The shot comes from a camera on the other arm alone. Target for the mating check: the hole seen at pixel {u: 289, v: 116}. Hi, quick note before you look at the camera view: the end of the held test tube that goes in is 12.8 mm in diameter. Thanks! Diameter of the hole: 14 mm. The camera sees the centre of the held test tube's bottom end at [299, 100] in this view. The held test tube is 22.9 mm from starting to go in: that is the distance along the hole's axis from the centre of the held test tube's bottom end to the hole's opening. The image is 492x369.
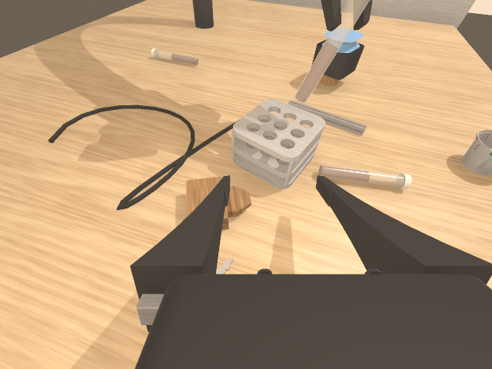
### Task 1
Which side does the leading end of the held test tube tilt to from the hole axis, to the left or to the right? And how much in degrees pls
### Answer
Left, 18.2 degrees

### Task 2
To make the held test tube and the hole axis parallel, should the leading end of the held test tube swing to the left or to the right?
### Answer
Right

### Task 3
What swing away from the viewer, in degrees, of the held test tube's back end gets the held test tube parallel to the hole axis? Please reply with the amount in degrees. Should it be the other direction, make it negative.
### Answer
-9.7

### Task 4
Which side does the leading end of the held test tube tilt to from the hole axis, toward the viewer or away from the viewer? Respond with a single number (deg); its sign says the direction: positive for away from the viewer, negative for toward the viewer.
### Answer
-9.7

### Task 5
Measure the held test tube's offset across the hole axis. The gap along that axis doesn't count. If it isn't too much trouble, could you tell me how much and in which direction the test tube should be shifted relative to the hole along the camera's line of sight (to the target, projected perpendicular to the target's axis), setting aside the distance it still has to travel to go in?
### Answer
5.6 mm away from the camera

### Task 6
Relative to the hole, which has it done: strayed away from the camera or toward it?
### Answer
toward
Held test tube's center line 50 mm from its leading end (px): [332, 44]
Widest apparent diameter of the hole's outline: 13 px
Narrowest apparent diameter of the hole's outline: 8 px
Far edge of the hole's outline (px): [290, 113]
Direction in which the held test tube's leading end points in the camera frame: [-0.37, 0.64, 0.67]
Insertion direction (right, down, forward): [-0.03, 0.63, 0.78]
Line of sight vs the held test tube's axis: 71.9 degrees
